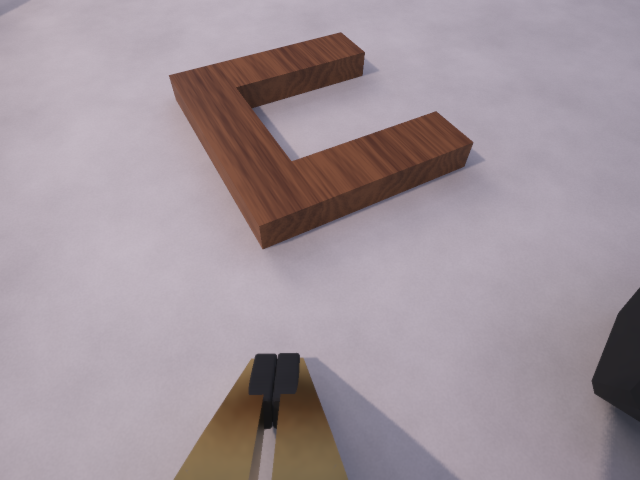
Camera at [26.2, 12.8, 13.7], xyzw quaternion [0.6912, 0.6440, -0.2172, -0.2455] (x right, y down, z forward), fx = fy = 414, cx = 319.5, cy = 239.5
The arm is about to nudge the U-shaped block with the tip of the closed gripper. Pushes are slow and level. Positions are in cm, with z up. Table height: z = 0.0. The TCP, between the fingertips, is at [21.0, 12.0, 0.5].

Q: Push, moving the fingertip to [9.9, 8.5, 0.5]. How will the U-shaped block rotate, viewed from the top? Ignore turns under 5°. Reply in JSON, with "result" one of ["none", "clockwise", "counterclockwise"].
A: {"result": "none"}
